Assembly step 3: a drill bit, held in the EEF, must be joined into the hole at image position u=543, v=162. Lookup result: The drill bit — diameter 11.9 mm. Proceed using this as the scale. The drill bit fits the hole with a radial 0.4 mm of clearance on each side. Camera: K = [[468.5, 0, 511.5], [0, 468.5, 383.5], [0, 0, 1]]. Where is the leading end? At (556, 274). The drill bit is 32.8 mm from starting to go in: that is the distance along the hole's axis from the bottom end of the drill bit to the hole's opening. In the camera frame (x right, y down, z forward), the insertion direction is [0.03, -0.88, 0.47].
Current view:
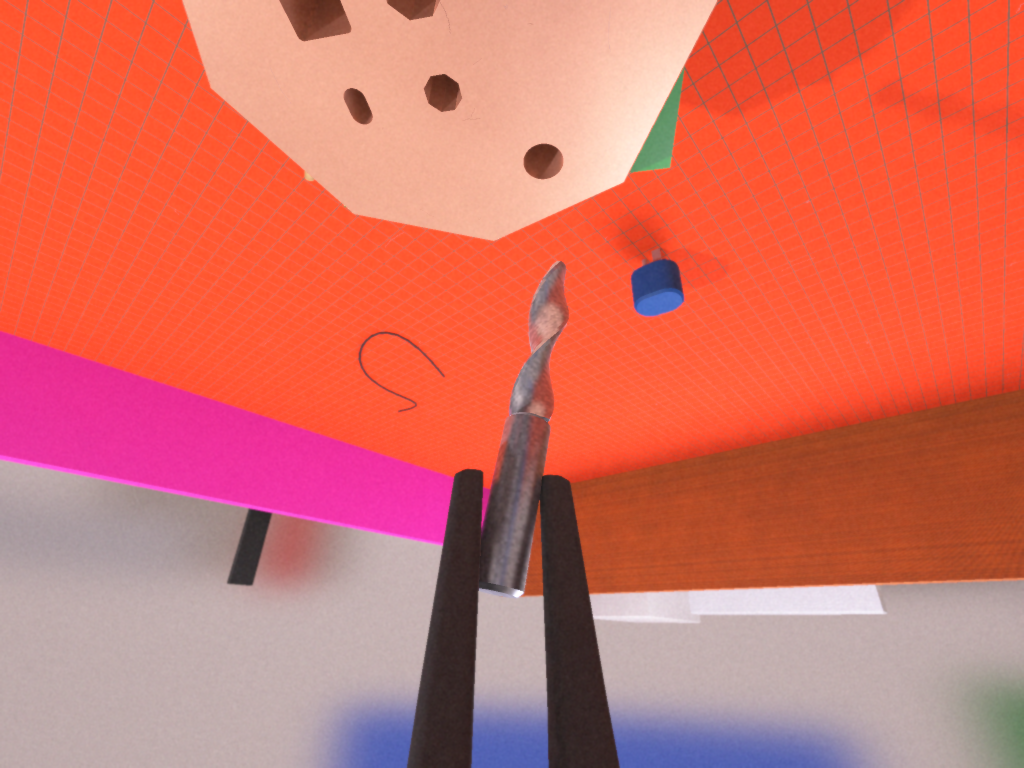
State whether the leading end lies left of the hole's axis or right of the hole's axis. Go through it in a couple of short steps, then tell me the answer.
Leading end at (556, 274), hole at (543, 162)
Gap along the axis ≈ 32.8 mm
Pushed straight in, it lands at (555, 200)
Its miss has a component of 11.8 px right
Scale that way ≈ 3.05 px/mm
Offset = 11.8 / 3.05 = 3.9 mm
Answer: right

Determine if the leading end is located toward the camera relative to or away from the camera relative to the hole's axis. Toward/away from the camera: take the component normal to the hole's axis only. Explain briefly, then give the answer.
Leading end at (556, 274), hole at (543, 162)
Gap along the axis ≈ 32.8 mm
Pushed straight in, it lands at (555, 200)
Its miss has a component of 39.2 px away from the camera
Scale that way ≈ 2.59 px/mm
Offset = 39.2 / 2.59 = 15.1 mm
Answer: away

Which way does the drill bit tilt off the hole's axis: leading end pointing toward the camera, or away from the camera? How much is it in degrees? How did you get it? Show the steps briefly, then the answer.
If it were straight, the drill bit would be seen about 48° from end-on
It's seen about 47° from end-on
Its tail end leans 48 - 47 = 1° toward the camera, so its leading end points away from the camera
Answer: 1° away

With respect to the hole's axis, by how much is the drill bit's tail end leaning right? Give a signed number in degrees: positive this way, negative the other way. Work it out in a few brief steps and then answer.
Leading end at (556, 274)
50 mm back along its center line: (529, 417)
If it were straight, that would be at (559, 422)
The difference has a component of 30.3 px left
At about 3.86 px/mm, that's 30.3 / 3.86 = 7.8 mm
Its tail end leans asin(7.8 / 50) = 9° that way, so its leading end points right
Answer: -9
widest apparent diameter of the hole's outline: 40 px
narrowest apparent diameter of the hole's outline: 35 px
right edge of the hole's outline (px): (563, 161)
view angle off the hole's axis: 36°
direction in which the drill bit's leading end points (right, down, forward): [0.19, -0.86, 0.48]
